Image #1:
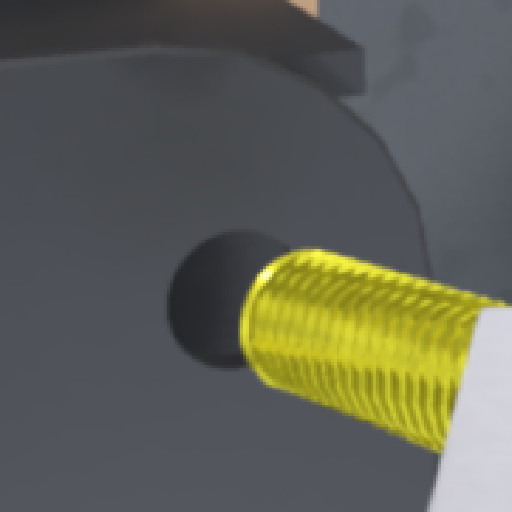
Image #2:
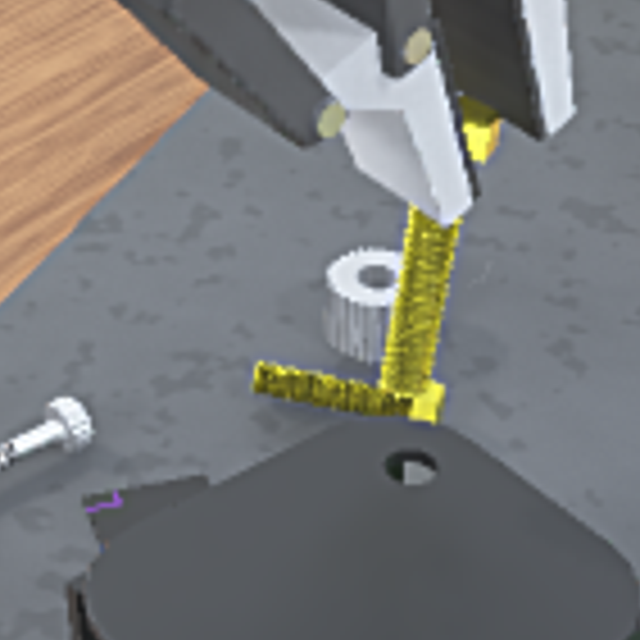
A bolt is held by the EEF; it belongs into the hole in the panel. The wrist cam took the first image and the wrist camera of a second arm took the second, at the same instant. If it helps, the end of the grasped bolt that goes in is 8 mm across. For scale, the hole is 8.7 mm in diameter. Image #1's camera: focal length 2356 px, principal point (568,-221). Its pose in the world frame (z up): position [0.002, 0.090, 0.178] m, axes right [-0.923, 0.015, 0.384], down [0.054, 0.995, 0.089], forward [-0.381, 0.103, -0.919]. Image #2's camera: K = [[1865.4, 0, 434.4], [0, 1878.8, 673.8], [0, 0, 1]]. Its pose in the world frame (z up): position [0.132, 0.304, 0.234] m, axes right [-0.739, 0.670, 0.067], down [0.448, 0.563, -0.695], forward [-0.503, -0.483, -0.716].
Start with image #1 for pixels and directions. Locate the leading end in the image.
(300,318)
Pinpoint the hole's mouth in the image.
(236,299)
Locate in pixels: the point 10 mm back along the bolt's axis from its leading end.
(395,351)
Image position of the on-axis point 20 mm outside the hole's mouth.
(331,408)
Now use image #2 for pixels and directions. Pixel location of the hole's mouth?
(411,466)
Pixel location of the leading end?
(403,387)
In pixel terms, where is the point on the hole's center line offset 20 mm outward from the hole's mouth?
(418,365)
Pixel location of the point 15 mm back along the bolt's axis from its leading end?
(420,297)
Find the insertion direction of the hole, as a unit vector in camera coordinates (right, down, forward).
[-0.07, 0.69, 0.72]
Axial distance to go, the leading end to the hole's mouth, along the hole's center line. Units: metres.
0.0140 m
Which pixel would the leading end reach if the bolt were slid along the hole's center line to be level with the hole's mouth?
(398,456)
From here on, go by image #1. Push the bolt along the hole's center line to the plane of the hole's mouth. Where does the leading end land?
(236,249)
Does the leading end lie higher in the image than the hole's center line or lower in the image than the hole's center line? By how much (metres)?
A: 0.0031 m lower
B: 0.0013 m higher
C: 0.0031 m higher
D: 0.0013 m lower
C
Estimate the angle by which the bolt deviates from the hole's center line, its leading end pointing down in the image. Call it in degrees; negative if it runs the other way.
5.3
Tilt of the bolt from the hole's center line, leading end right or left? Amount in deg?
13.5 degrees left
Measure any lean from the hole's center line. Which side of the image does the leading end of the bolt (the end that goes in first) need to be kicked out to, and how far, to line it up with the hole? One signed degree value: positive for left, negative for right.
-13.5°
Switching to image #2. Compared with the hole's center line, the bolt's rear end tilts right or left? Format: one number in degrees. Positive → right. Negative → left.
6.1
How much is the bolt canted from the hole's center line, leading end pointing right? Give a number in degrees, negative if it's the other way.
-6.1
